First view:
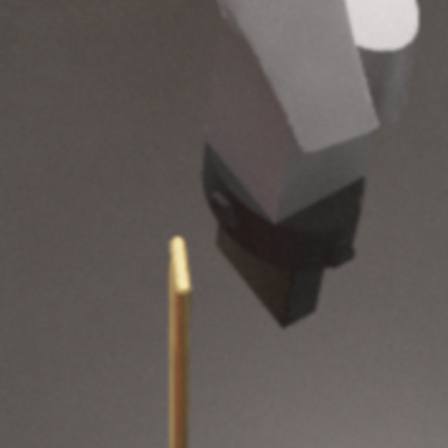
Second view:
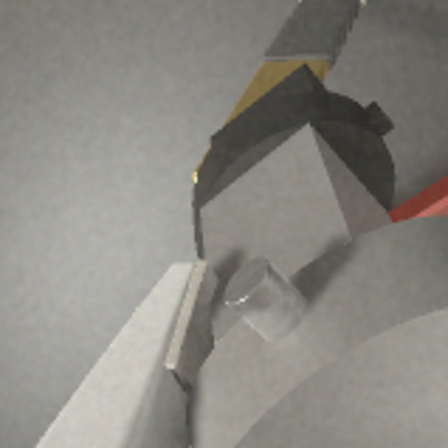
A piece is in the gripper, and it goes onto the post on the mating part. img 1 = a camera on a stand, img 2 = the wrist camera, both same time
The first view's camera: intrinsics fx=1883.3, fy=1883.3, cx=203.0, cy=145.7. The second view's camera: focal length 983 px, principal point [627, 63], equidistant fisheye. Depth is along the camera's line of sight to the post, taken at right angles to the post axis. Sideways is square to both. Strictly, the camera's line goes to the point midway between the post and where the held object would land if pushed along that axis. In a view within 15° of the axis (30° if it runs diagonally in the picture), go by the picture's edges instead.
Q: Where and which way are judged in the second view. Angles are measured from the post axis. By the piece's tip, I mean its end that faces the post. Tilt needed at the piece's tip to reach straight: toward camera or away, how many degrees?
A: Toward, 13°

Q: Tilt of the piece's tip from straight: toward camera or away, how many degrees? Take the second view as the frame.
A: Away, 13°

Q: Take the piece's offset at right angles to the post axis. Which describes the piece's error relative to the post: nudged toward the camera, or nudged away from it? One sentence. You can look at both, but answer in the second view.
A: It's nudged toward the camera.

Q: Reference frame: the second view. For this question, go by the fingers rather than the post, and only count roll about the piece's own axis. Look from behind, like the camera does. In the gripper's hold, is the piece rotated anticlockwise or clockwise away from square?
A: It's rotated anticlockwise by 31 degrees.

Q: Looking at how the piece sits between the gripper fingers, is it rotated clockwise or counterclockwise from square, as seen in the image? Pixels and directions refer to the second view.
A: Counterclockwise

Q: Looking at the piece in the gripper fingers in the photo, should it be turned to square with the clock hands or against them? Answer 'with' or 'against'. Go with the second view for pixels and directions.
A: with

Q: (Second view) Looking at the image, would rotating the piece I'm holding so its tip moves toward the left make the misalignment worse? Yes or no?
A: Yes

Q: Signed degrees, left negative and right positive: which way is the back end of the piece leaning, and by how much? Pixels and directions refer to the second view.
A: +15°

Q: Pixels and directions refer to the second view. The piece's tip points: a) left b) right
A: a

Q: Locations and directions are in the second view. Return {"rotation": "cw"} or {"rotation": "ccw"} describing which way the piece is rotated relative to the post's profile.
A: {"rotation": "ccw"}

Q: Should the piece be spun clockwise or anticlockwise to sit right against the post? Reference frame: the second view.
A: clockwise
